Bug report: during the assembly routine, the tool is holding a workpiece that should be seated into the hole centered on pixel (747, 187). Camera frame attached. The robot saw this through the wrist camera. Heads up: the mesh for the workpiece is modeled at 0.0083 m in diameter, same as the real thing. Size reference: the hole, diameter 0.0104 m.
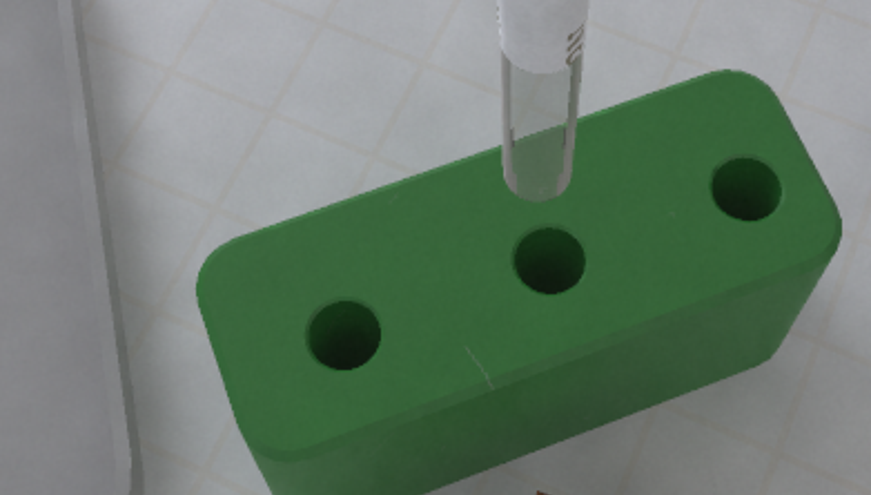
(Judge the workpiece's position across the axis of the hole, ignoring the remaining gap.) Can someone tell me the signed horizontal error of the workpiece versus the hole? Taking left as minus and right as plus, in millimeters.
-27.4 mm
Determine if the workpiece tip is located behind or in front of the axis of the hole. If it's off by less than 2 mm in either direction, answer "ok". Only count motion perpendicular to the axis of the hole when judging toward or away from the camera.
In front
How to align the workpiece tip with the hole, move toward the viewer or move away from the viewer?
Away
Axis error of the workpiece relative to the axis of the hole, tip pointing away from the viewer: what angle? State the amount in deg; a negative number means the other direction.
+5
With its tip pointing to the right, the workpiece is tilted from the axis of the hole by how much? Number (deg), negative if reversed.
0
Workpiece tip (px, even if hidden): [537, 172]
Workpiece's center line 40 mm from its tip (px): [542, 31]
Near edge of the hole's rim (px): [739, 218]
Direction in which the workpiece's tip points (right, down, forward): [0.04, 0.36, 0.93]
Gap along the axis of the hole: 38.0 mm
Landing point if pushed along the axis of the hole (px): [525, 283]
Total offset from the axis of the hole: 36.5 mm
